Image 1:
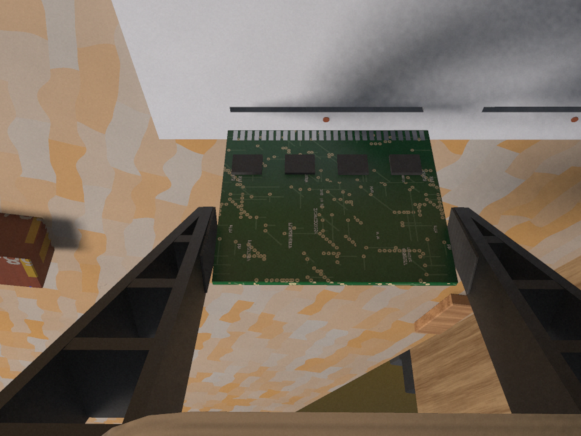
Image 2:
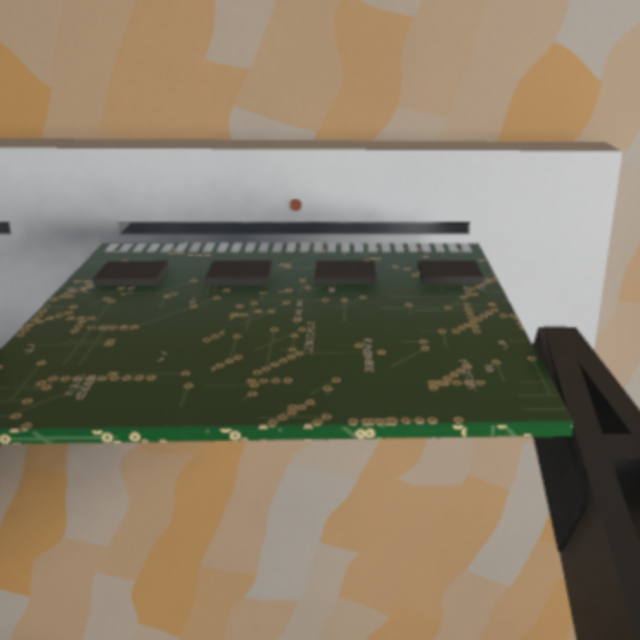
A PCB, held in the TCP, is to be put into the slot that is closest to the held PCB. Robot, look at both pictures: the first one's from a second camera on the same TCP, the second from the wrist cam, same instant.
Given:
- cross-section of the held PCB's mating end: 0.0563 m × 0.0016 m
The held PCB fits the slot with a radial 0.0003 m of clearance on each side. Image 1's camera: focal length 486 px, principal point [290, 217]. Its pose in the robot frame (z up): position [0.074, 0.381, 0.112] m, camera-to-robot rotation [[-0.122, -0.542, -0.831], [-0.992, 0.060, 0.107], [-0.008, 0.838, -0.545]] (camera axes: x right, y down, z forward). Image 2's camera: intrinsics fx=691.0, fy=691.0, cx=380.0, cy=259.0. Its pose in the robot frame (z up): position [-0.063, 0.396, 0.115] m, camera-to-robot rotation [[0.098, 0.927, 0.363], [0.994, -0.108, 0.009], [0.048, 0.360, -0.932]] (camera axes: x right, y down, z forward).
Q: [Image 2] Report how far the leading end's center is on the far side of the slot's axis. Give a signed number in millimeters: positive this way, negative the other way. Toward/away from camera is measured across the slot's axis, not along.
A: 0.2
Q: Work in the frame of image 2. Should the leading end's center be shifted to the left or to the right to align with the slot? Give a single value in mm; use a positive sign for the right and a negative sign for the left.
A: -0.1
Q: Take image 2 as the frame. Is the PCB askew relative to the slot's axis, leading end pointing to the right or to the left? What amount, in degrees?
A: 0°
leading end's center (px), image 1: [327, 131]
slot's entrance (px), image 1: [326, 109]
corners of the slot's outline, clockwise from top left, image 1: [230, 106], [424, 106], [422, 112], [231, 112]
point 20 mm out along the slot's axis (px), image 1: [329, 162]
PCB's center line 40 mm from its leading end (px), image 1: [333, 256]
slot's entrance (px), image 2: [296, 227]
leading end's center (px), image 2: [293, 247]
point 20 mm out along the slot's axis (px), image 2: [286, 274]
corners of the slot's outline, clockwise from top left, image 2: [119, 221], [468, 221], [467, 233], [121, 234]
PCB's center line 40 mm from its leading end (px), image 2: [264, 389]
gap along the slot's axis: 8.9 mm
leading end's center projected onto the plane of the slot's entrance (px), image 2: [297, 228]
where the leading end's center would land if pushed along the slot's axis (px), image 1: [326, 109]
